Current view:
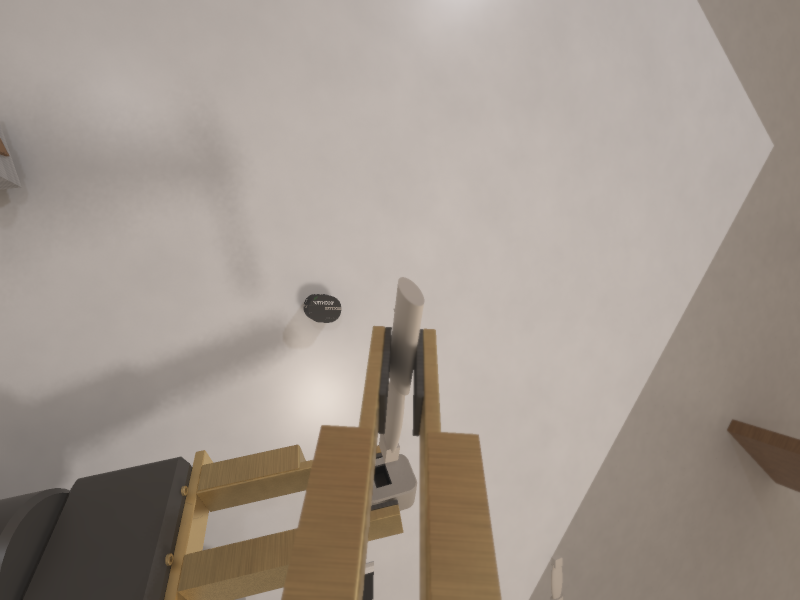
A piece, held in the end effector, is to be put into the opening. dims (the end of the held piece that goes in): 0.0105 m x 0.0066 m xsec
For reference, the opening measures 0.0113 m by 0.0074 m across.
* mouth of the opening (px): [380, 475]
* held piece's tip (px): [388, 453]
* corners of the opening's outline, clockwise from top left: [371, 468], [384, 464], [390, 483], [377, 487]
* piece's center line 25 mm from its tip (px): [392, 419]
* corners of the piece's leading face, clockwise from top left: [379, 446], [391, 443], [397, 460], [385, 463]
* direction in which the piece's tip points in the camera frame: [-0.10, 0.82, 0.56]
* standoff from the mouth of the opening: 21 mm
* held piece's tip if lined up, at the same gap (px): [382, 450]
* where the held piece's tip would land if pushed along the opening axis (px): [386, 477]
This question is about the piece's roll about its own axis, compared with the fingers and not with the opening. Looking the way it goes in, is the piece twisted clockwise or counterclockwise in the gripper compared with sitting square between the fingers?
It's twisted counterclockwise in the gripper.
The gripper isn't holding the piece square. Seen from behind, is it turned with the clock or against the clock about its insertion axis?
It's turned against the clock.
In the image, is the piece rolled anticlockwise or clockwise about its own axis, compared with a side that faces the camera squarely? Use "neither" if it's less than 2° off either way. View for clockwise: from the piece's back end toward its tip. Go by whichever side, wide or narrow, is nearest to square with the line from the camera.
anticlockwise
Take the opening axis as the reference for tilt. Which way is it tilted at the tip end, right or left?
left
